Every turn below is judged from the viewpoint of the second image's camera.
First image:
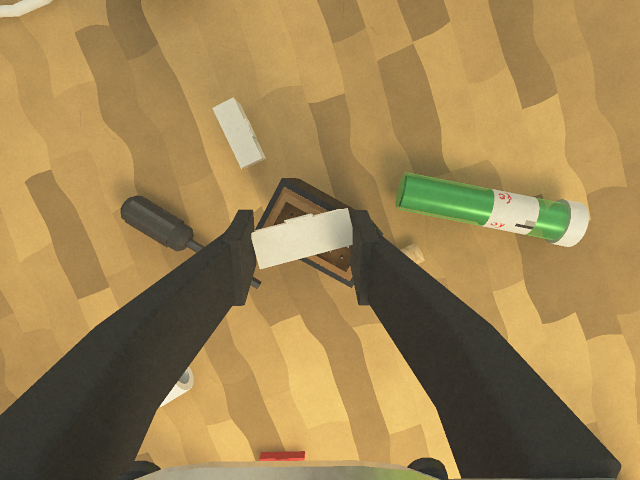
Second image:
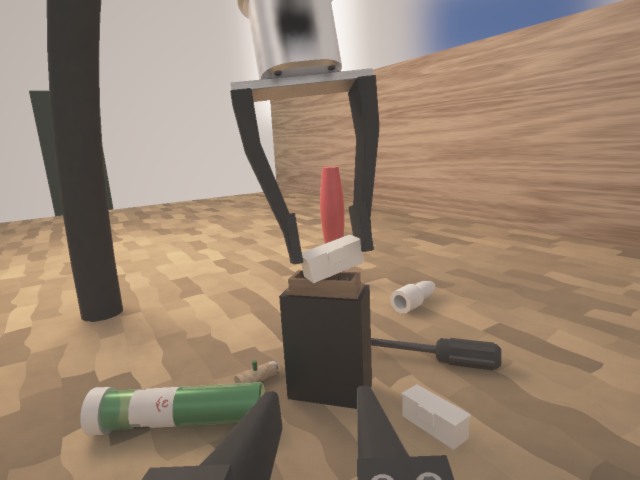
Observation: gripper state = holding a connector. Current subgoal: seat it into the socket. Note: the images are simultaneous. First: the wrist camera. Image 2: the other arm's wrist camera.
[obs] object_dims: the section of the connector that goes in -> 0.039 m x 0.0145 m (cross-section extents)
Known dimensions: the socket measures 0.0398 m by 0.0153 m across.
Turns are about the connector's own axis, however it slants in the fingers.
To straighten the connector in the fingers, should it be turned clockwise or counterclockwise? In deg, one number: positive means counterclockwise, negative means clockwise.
-14
